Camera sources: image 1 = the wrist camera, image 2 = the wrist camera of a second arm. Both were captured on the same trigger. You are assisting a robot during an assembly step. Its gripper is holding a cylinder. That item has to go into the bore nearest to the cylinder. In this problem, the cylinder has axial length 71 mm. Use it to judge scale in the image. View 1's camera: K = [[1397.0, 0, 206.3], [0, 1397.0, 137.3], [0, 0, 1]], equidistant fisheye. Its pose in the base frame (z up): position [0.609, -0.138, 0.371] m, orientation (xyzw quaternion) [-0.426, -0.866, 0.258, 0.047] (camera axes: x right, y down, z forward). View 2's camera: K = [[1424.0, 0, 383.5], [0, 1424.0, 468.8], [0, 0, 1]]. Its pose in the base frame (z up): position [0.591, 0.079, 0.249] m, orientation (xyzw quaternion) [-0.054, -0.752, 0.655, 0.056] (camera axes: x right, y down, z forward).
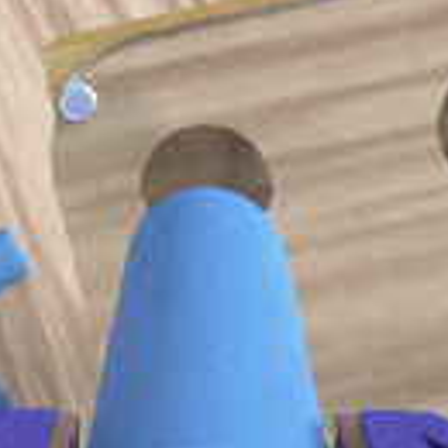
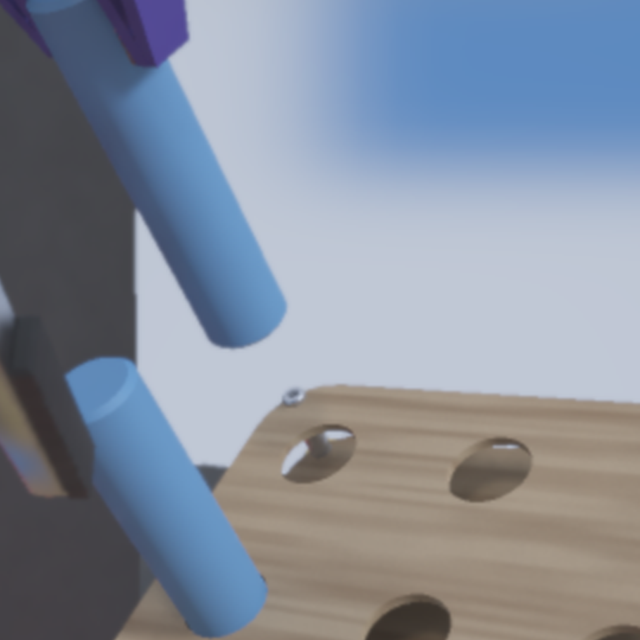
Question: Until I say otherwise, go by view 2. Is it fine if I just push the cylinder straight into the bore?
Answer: Yes. It's lined up and straight, so guide it straight in.
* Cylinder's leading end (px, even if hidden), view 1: [205, 261]
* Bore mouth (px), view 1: [205, 189]
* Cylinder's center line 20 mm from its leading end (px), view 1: [205, 318]
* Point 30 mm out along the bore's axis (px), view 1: [205, 246]
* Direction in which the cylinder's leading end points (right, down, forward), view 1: [0.00, -0.17, 0.99]
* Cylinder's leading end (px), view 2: [249, 323]
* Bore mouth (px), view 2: [317, 453]
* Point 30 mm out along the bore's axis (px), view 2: [260, 343]
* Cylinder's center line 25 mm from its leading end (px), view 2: [194, 217]
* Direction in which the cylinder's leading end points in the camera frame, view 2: [0.33, 0.69, 0.65]
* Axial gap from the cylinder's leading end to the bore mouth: 35.2 mm
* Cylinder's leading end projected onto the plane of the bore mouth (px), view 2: [316, 454]
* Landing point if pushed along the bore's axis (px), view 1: [205, 192]
